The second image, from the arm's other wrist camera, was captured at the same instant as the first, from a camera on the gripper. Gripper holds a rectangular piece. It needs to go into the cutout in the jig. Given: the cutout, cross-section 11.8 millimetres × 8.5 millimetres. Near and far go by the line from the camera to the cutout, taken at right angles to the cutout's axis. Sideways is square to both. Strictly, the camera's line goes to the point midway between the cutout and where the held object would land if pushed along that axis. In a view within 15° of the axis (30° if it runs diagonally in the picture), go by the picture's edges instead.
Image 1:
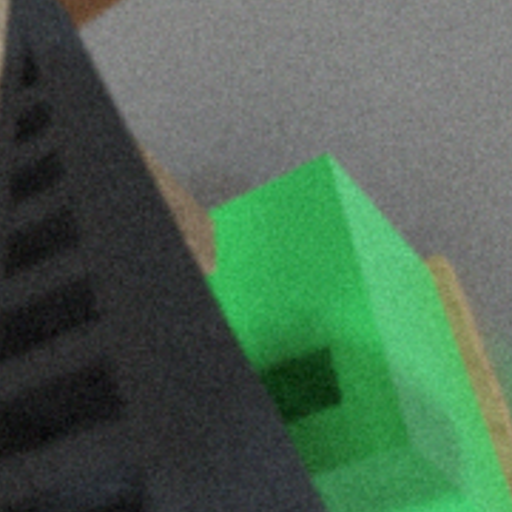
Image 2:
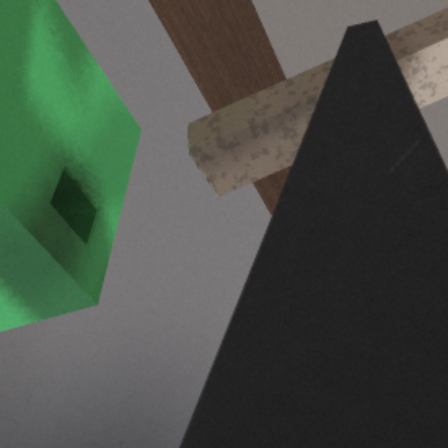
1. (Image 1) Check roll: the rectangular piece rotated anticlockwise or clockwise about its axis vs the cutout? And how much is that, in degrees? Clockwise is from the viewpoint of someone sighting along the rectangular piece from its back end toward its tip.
anticlockwise, 0.4°
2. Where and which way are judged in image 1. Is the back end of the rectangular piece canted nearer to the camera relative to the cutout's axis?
no
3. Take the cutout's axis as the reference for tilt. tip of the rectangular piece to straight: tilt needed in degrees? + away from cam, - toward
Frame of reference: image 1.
+8.4°
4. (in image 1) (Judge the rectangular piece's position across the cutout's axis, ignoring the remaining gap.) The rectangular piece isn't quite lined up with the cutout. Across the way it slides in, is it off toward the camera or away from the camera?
away
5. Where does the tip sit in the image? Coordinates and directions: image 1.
(177, 270)
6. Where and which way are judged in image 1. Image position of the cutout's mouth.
(291, 387)
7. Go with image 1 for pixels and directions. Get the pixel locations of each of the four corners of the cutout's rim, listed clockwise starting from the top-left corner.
(246, 375), (327, 342), (340, 401), (254, 433)
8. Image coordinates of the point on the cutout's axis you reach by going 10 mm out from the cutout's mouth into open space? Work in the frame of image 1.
(247, 346)
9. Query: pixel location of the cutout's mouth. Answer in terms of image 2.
(77, 206)
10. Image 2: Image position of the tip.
(201, 161)
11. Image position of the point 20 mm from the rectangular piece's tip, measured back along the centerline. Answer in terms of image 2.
(303, 115)
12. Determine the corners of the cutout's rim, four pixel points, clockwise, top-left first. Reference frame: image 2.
(65, 168), (98, 209), (88, 245), (52, 203)
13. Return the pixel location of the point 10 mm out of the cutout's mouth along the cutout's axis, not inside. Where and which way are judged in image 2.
(127, 191)
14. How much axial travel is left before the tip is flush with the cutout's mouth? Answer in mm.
24 mm
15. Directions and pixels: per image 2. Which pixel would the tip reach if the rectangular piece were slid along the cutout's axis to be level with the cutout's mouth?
(79, 197)
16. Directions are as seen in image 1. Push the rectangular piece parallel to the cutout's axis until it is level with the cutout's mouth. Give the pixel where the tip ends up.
(288, 373)
